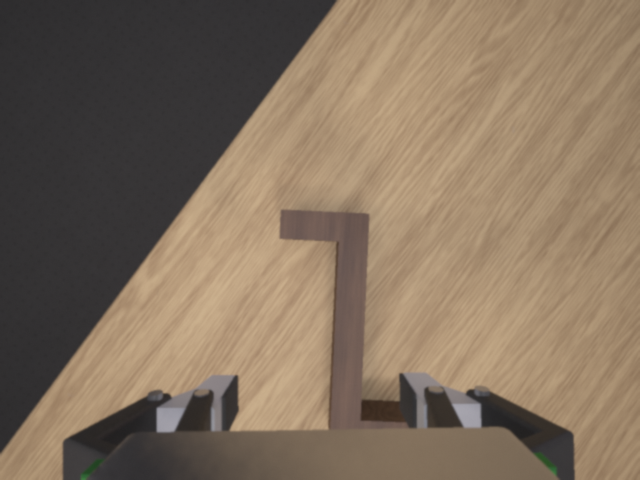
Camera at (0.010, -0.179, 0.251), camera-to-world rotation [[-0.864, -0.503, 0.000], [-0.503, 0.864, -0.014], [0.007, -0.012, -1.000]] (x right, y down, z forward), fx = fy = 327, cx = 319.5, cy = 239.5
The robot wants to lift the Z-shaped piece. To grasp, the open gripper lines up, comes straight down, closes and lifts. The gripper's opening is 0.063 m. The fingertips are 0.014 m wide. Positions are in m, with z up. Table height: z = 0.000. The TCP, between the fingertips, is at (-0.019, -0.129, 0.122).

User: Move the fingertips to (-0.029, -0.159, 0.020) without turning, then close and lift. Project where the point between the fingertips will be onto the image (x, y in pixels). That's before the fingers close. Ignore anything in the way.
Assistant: (351, 296)

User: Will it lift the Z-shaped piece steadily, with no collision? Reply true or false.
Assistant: true

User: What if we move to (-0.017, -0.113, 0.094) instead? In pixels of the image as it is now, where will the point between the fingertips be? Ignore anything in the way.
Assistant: (296, 391)

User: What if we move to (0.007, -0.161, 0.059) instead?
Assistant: (307, 273)
